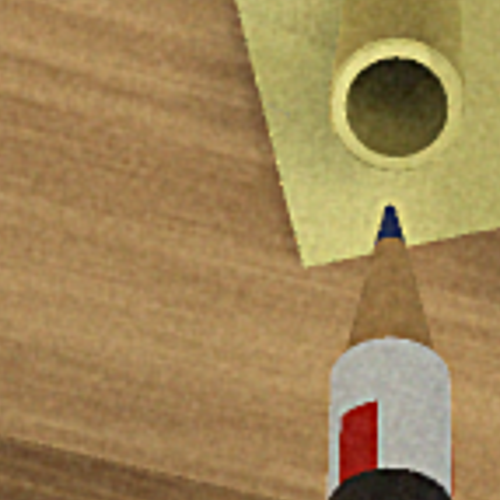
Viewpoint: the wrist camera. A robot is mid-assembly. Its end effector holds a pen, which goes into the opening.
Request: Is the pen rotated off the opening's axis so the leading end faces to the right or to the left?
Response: left
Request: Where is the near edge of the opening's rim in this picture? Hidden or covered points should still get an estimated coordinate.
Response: (399, 56)
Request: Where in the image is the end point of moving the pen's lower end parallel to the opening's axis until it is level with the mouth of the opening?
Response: (396, 106)
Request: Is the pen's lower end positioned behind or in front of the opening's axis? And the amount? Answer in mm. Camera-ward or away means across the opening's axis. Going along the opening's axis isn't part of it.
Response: 0 mm
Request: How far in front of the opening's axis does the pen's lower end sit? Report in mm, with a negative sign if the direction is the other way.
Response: 0
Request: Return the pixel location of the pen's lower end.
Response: (390, 209)
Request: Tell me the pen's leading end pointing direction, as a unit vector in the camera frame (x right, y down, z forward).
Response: [0.00, -0.73, 0.68]
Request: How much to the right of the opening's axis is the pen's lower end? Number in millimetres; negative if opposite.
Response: 0
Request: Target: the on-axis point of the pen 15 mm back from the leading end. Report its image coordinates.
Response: (390, 353)
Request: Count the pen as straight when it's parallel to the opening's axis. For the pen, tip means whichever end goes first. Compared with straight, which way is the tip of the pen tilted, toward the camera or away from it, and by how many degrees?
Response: Toward the camera, 22.9°
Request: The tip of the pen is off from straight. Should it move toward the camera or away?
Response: away
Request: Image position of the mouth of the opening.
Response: (396, 107)
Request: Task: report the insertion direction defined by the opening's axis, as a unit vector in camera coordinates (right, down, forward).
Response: [0.02, -0.41, 0.91]
